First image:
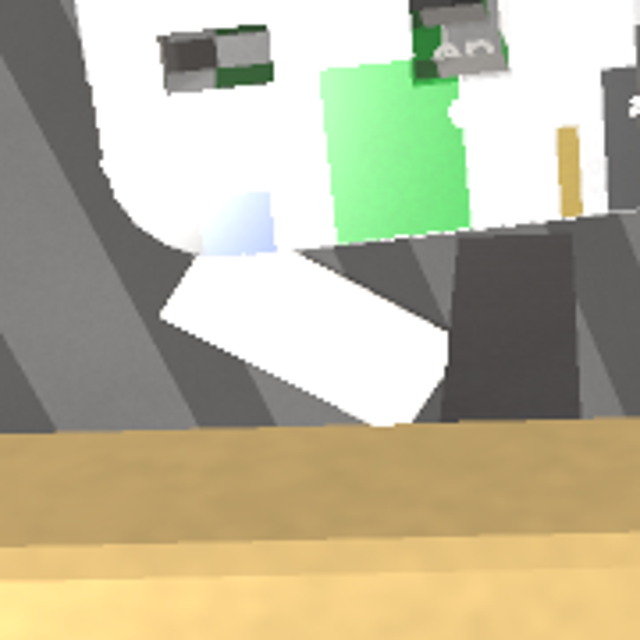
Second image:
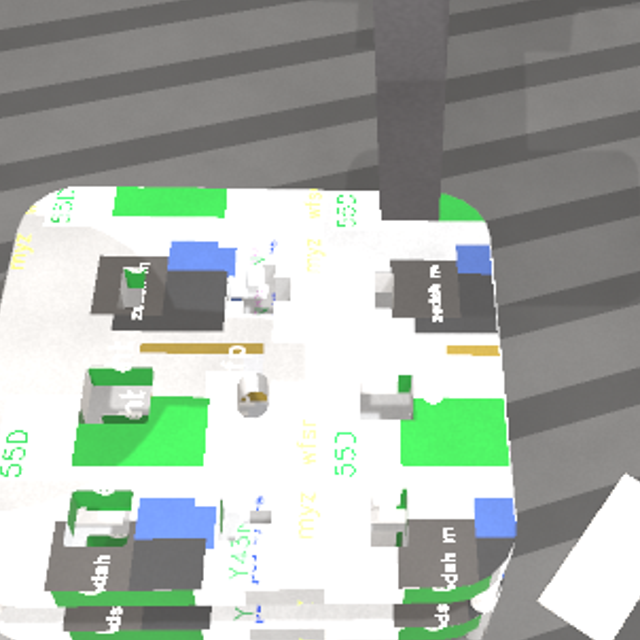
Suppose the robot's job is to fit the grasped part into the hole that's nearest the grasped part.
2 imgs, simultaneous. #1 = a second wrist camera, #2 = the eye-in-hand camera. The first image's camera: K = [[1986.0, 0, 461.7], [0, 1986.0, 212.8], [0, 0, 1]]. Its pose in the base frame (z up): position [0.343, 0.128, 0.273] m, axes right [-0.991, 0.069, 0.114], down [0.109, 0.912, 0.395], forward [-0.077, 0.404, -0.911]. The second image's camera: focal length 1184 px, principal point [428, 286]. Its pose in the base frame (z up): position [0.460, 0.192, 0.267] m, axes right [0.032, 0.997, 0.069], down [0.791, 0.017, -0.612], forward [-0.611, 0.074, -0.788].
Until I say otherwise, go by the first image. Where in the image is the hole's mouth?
[459, 32]
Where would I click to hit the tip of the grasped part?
[517, 286]
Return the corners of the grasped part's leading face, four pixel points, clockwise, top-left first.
[457, 235], [572, 231], [575, 336], [463, 339]
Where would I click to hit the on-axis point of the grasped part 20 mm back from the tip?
[514, 386]
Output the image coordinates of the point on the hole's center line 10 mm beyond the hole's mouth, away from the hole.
[469, 60]
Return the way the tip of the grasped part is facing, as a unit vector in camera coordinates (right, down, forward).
[0.03, -0.36, 0.93]
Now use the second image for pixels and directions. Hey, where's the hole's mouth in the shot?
[386, 395]
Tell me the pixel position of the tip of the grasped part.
[409, 197]
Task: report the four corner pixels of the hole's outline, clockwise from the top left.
[360, 373], [412, 374], [413, 418], [360, 418]
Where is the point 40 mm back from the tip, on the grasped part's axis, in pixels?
[411, 38]
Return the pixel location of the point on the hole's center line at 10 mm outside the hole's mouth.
[388, 369]
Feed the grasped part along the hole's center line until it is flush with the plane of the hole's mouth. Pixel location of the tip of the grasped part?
[392, 406]
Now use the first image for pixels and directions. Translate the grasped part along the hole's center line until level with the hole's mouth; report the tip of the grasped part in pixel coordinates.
[438, 43]
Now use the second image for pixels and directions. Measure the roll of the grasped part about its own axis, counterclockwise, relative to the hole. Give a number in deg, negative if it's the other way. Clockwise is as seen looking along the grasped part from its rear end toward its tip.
-2
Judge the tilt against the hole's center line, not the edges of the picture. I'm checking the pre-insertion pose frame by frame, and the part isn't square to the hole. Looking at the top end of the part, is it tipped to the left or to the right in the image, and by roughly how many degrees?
To the left, about 2°
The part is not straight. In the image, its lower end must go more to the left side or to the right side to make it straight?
left
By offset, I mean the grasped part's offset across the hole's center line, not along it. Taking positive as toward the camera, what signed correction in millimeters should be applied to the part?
-2 mm
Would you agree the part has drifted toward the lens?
Yes
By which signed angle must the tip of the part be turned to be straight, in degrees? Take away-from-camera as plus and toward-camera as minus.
-9°
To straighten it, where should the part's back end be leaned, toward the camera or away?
It should be leaned away from the camera.
